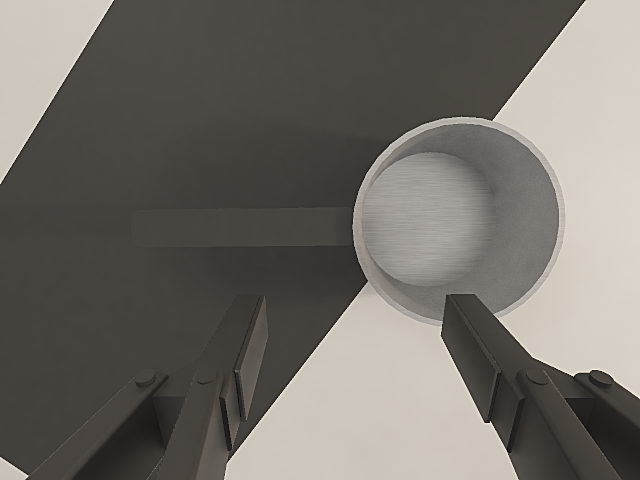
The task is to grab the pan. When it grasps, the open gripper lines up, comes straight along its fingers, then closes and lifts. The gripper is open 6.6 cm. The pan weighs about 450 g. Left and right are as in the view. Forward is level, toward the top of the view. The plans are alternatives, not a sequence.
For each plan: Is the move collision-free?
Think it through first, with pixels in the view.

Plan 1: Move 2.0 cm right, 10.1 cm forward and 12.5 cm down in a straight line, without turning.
Path of the gripper's tip: (354, 315) to (369, 119)
Height above the table: 12.8 cm to 0.4 cm
After 11.4 cm, a finger hits the pan at (423, 139).
Answer: No

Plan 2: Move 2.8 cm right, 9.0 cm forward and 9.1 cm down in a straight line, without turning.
Path of the gripper's tip: (354, 315) to (389, 124)
Height above the table: 12.8 cm to 3.8 cm
After 10.9 cm, a finger hits the pan at (449, 127).
Answer: No

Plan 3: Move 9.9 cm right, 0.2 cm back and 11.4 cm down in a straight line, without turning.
Path of the gripper's tip: (354, 315) to (482, 266)
Height above the table: 12.8 cm to 1.5 cm
After 8.8 cm, a finger hits the pan at (378, 294).
Answer: No
